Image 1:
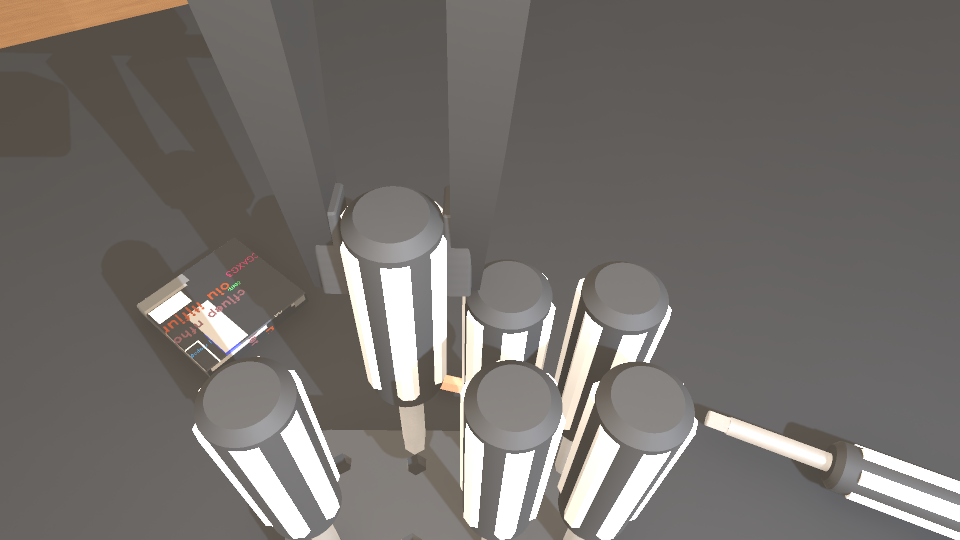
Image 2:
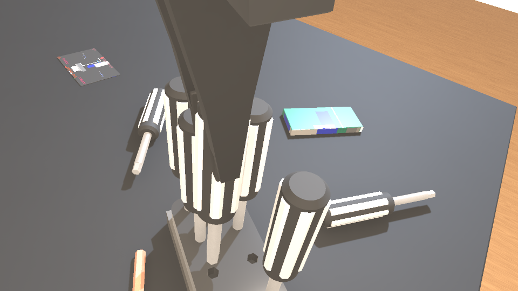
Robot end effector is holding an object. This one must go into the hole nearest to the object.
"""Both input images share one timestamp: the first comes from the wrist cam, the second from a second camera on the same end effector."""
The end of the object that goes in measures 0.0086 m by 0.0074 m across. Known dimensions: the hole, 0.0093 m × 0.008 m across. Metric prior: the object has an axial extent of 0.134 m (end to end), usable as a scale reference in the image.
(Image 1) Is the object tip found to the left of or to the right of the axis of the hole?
Right

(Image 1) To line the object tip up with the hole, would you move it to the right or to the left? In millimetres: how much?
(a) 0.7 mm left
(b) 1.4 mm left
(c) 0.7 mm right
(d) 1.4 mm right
a

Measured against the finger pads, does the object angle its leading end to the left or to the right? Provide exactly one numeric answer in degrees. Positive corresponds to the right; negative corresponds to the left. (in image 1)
-1

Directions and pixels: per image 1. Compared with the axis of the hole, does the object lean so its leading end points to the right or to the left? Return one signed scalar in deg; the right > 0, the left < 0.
-1

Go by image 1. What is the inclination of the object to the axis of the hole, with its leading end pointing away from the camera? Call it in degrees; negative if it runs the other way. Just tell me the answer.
1

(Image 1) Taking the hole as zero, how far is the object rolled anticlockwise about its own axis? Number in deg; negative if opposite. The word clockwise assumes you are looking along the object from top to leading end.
-1
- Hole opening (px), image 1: (416, 464)
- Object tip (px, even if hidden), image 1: (415, 444)
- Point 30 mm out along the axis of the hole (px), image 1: (412, 434)
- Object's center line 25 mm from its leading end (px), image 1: (412, 417)
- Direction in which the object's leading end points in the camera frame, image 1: [-0.04, 0.60, 0.80]
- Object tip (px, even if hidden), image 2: (212, 259)
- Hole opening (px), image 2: (212, 272)
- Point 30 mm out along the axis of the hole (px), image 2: (214, 252)
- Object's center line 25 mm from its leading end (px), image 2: (214, 239)
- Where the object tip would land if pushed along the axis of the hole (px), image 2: (211, 272)
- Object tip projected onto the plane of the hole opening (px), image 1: (417, 463)

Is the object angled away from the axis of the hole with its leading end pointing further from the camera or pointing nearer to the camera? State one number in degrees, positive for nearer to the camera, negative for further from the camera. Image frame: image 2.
1
